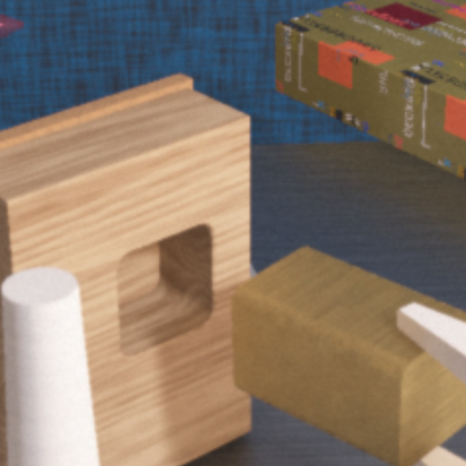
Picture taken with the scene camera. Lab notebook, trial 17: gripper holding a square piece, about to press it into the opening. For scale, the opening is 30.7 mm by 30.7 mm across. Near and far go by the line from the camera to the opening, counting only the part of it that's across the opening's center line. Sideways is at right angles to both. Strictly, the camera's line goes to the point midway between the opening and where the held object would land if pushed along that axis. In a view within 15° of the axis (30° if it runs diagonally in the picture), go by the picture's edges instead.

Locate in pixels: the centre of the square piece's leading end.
[273, 317]

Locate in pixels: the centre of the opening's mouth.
[167, 291]

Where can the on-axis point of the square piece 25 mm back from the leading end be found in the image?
[352, 353]

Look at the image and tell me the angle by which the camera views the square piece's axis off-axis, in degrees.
56

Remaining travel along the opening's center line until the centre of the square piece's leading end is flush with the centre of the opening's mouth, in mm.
26.9 mm

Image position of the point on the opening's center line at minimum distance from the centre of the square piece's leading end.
[234, 332]

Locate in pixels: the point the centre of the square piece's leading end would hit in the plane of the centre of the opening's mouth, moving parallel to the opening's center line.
[205, 277]

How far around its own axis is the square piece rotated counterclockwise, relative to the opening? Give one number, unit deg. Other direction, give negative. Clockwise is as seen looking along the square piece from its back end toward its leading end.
2

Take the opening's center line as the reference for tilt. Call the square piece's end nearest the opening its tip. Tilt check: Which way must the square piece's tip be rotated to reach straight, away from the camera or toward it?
The tip must be rotated 6° away from the camera.

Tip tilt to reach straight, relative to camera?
6° away from the camera.

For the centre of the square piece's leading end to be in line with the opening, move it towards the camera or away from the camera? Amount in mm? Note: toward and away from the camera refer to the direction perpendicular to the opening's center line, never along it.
9.4 mm towards

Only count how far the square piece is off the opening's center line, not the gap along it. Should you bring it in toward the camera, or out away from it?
In toward the camera

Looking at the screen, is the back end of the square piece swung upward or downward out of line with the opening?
upward

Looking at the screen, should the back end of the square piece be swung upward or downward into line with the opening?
downward

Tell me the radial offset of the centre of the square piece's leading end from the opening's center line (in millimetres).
12.5
